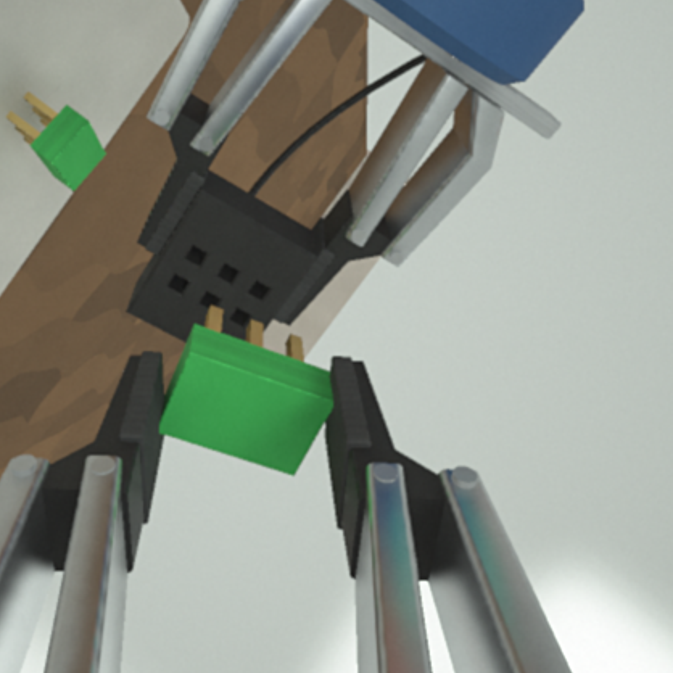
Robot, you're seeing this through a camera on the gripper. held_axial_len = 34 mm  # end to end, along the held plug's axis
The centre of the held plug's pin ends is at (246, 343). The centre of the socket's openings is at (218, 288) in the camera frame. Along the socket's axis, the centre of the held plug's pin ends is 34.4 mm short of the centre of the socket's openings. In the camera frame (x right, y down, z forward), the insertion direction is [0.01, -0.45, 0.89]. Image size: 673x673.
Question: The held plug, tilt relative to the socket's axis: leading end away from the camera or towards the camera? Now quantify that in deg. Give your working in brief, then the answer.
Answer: Leading end at (246, 343)
30 mm back along its center line: (244, 408)
If it were straight, that would be at (244, 408)
The difference has a component of 0.0 px towards the camera
At about 3.29 px/mm, that's 0.0 / 3.29 = 0.0 mm
Its rear end leans asin(0.0 / 30) = 0° that way
So: 0°
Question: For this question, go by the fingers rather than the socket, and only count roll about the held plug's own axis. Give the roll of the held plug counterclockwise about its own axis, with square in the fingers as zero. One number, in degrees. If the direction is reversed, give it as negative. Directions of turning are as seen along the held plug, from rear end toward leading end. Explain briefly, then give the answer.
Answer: Across its leading end, its midline runs from (201, 327) to (290, 359)
Square in the fingers, that would run from (198, 342) to (294, 344)
So it's rolled about 21° clockwise
So: -21
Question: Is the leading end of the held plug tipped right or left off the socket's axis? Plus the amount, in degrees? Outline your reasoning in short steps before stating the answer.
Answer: Leading end at (246, 343)
30 mm back along its center line: (244, 408)
If it were straight, that would be at (244, 408)
The difference has a component of 0.0 px left
At about 4.06 px/mm, that's 0.0 / 4.06 = 0.0 mm
Its rear end leans asin(0.0 / 30) = 0° that way
So: 0°
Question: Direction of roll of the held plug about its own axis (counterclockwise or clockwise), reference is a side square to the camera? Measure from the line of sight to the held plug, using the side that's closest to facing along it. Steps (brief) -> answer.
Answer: Across its leading end, its midline runs from (201, 327) to (290, 359)
Square to the camera, that would run from (198, 342) to (294, 344)
So it's rolled about 20° clockwise
So: clockwise
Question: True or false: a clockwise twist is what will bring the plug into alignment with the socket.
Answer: True
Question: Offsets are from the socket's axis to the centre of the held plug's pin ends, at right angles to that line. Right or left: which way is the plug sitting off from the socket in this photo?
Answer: right
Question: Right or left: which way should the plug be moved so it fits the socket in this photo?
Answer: left
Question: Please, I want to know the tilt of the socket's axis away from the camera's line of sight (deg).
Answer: 27°
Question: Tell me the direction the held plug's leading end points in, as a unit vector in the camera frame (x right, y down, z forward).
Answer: [0.01, -0.45, 0.89]
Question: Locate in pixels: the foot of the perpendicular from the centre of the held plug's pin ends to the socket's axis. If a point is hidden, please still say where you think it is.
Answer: (212, 343)
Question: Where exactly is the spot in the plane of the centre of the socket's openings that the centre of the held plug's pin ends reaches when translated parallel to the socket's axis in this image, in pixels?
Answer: (248, 288)
